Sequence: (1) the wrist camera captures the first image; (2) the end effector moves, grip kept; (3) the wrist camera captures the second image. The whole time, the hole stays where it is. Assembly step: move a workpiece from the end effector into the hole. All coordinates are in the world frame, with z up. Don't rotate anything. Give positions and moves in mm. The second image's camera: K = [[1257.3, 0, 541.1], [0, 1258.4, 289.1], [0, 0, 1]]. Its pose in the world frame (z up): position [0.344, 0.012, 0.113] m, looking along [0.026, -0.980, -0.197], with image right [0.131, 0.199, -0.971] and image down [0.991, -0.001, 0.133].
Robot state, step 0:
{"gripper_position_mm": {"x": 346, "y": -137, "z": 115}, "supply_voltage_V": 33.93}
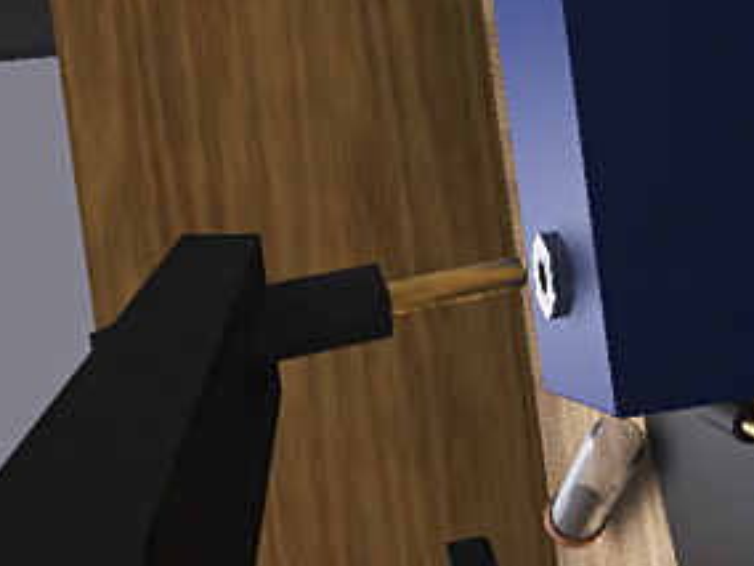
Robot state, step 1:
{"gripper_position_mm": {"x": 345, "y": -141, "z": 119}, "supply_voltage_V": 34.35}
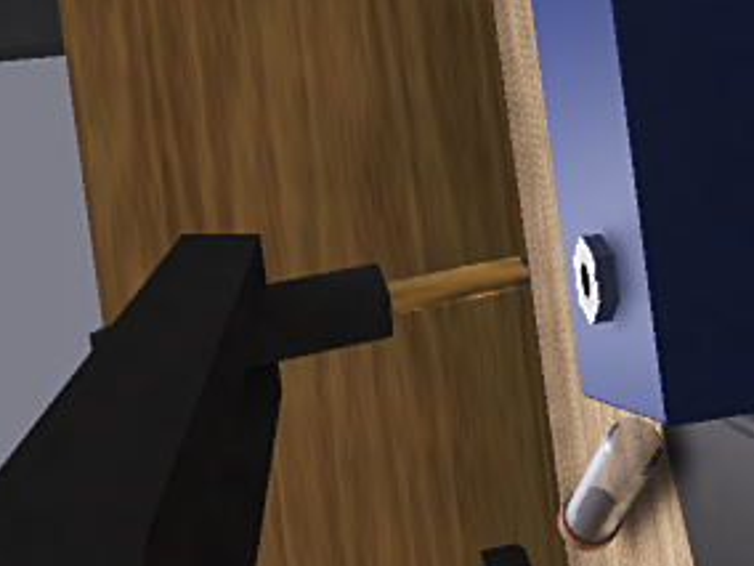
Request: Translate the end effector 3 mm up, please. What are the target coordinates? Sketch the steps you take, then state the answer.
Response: Now at {"x": 345, "y": -141, "z": 119}
Move by {"x": 0, "y": 0, "z": 3}
x: 345 + 0 = 345
y: -141 + 0 = -141
z: 119 + 3 = 122
Answer: {"x": 345, "y": -141, "z": 122}

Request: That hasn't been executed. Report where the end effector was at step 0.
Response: {"x": 346, "y": -137, "z": 115}
